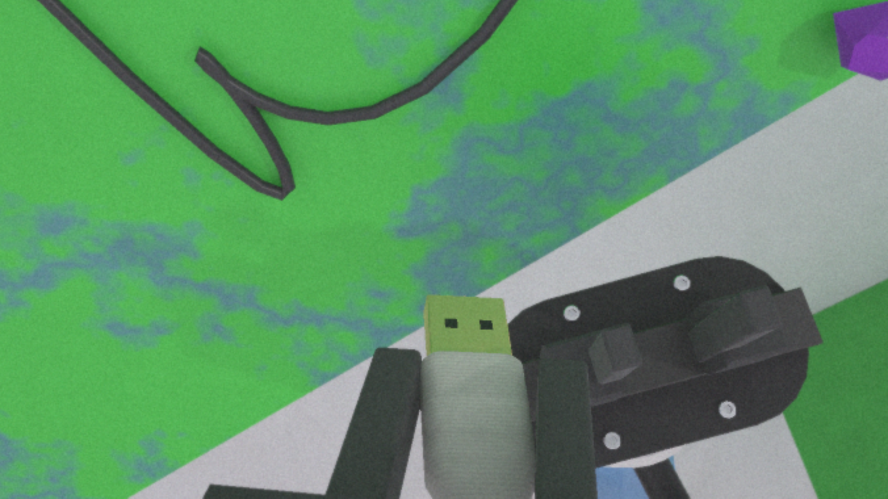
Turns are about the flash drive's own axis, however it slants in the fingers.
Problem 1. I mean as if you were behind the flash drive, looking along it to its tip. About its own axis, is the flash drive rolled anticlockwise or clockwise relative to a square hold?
clockwise

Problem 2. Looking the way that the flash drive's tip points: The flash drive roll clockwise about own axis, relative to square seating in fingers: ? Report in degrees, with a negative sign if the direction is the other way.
10

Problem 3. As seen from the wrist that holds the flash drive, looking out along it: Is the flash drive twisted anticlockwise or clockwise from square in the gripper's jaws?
clockwise

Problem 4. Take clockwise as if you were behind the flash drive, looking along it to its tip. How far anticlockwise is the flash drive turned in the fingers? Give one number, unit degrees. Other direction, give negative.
-10
